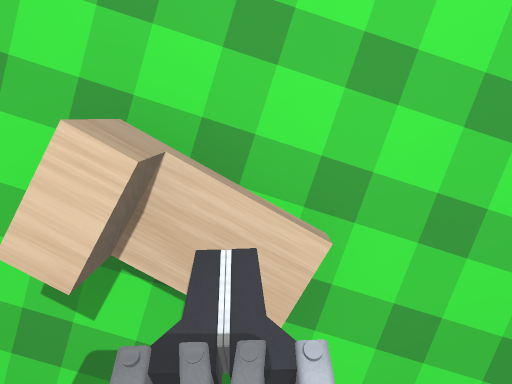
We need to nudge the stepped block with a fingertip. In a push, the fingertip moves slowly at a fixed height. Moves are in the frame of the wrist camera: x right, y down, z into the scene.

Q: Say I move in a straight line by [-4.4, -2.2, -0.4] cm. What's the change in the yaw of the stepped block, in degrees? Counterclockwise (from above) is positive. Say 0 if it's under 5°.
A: 0
